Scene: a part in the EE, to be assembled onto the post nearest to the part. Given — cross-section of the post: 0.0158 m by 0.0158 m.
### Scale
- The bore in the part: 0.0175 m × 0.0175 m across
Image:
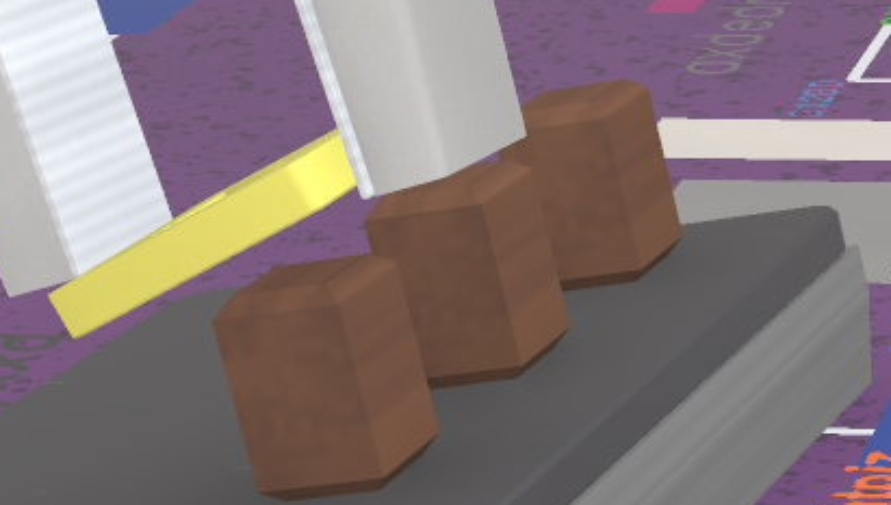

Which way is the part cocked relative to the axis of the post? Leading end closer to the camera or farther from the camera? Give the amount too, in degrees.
closer, 8.4 degrees
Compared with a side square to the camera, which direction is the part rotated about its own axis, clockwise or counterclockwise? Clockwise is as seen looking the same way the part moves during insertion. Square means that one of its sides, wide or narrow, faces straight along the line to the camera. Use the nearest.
clockwise
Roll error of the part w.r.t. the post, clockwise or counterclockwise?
clockwise
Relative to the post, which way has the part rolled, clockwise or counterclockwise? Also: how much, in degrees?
clockwise, 2.0 degrees
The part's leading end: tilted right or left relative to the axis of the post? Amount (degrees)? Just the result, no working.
right, 15.4 degrees
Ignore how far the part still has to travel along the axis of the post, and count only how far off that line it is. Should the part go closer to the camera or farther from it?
Farther
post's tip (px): (300, 274)
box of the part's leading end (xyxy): [68, 114, 467, 343]
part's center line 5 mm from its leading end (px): (248, 187)
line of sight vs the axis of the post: 78.7 degrees
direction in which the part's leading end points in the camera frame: [0.48, 0.86, 0.16]
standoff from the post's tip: 0.007 m
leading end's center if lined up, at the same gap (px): (285, 217)
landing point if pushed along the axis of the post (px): (286, 285)
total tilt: 17.5 degrees
